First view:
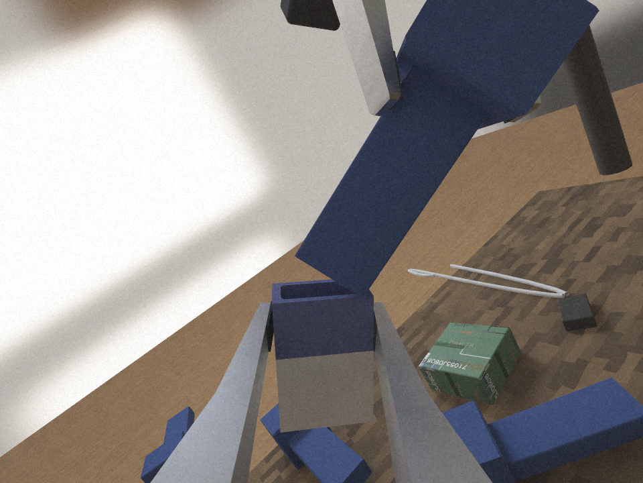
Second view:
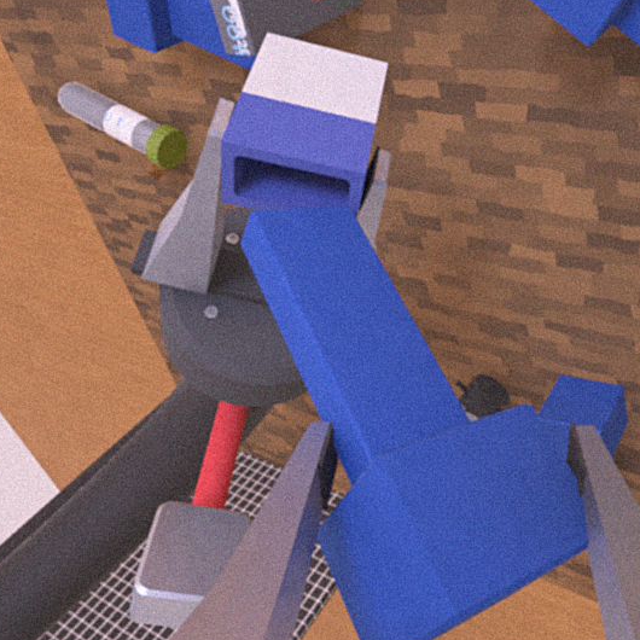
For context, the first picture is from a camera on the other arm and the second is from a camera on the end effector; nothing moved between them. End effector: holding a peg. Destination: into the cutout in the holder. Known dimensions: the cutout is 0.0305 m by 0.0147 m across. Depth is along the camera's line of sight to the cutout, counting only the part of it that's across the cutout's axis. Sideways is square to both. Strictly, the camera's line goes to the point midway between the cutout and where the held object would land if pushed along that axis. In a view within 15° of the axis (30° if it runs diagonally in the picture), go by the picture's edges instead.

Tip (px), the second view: (296, 225)
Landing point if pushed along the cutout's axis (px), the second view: (302, 204)
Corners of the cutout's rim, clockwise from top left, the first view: (280, 285), (354, 280), (362, 293), (281, 299)

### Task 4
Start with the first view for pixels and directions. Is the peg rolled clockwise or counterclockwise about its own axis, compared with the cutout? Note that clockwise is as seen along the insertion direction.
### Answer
Clockwise

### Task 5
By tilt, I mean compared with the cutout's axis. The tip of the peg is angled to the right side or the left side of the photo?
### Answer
It is angled to the left side.

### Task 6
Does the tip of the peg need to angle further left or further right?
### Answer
Further right
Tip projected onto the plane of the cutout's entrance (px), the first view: (330, 293)
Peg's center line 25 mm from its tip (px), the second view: (334, 298)
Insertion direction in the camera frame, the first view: [0.03, 0.97, 0.24]
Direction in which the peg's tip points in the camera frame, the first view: [-0.52, 0.83, 0.20]
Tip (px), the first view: (329, 272)
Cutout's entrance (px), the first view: (320, 289)

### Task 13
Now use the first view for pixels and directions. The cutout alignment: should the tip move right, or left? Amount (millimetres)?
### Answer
Left, 3.9 mm

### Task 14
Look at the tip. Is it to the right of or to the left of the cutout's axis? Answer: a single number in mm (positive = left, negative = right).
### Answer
-3.9

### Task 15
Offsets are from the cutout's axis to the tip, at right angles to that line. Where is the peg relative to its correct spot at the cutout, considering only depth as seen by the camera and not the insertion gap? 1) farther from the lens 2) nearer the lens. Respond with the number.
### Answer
2

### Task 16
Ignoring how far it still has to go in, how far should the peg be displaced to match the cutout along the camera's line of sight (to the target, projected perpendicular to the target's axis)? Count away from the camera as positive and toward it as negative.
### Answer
+4.5 mm

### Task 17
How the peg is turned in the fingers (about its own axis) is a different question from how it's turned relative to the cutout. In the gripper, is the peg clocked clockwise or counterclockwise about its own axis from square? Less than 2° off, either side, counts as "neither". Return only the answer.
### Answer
Clockwise
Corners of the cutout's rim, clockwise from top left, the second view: (233, 154), (351, 180), (344, 219), (233, 196)
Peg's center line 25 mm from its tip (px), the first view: (366, 215)
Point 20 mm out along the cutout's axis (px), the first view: (318, 239)
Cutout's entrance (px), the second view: (291, 188)
